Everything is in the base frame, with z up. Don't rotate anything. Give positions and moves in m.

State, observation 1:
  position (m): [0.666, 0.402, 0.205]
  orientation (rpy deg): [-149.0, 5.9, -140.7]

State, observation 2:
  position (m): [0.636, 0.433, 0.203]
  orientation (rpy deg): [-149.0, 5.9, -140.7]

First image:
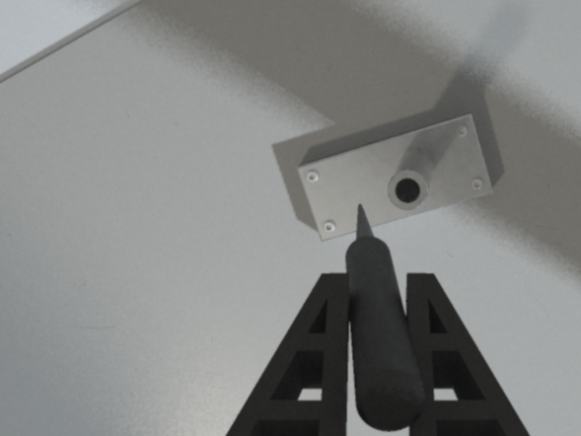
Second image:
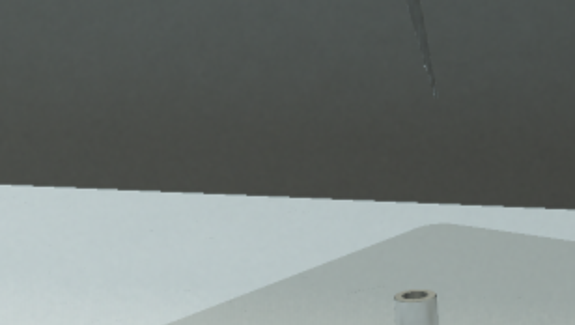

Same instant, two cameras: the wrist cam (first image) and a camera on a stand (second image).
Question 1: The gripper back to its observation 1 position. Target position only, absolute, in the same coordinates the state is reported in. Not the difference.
[0.666, 0.402, 0.205]
